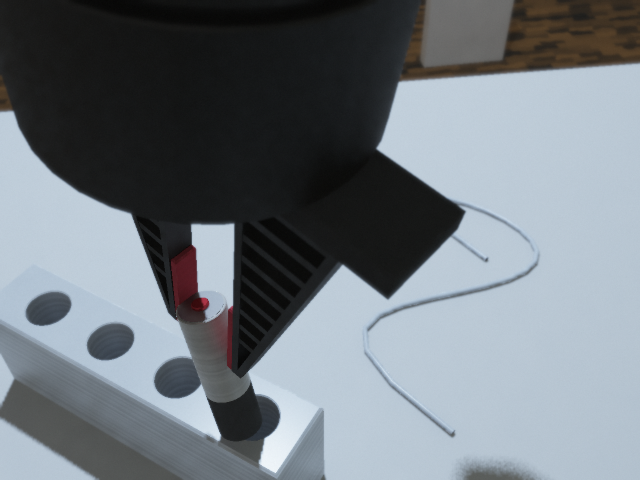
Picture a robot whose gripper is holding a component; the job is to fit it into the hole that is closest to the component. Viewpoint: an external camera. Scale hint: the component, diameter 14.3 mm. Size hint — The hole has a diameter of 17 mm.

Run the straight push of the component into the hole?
No. Tilt the component's rear end 6° to the right and 10° toward the viewer, pivoting on its tip. Shift the component 5 mm to the right and 5 mm away from the viewer. Then guide it straight in.

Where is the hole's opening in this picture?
[254, 416]

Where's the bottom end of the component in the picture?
[240, 423]

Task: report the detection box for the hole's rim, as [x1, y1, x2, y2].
[228, 395, 279, 439]

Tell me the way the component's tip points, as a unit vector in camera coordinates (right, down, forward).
[0.15, 0.81, 0.57]

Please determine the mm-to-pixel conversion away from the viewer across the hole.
2.6

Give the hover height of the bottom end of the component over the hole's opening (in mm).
5 mm

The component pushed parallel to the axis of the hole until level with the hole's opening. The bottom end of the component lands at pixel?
[242, 431]

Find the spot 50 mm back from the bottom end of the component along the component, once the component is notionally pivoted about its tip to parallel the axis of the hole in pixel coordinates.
[223, 323]
